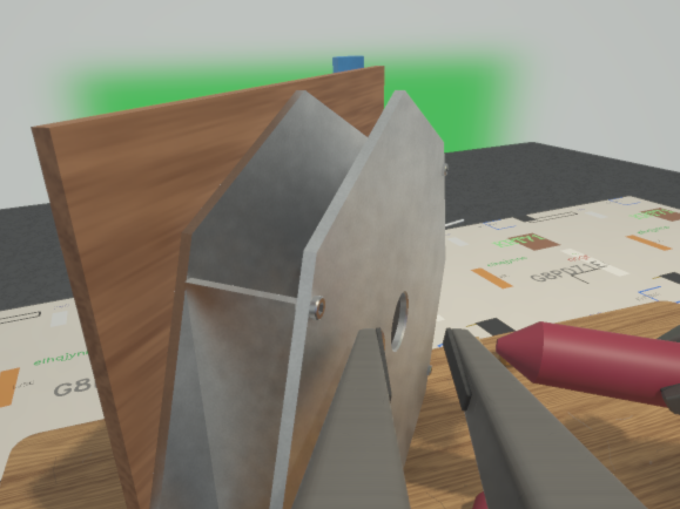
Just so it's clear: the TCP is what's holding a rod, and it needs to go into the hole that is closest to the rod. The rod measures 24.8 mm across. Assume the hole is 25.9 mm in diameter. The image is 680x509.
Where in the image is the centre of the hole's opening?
(400, 321)
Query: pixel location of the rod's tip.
(496, 345)
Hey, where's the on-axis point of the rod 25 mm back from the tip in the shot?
(563, 356)
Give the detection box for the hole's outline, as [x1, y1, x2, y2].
[391, 292, 408, 350]
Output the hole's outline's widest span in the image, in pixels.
58
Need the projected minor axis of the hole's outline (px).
13
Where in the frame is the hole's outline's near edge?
(393, 320)
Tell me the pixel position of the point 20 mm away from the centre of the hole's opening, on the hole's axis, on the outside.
(445, 330)
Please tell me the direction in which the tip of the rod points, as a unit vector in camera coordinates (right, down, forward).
[-0.96, -0.14, 0.26]
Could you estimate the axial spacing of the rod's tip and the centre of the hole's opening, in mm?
41.1
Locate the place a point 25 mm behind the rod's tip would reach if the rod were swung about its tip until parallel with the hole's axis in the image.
(565, 358)
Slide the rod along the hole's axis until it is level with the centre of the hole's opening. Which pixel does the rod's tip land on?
(397, 325)
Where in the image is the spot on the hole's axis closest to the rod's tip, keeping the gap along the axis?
(497, 340)
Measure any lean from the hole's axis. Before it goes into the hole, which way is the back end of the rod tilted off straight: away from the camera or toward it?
The back end is tilted 9° away from the camera.
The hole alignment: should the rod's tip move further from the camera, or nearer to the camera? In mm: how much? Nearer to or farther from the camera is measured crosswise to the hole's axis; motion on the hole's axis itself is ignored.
Hard to tell from this view: somewhere between 1.0 mm further and 11.0 mm further. A closer look or another angle would help.
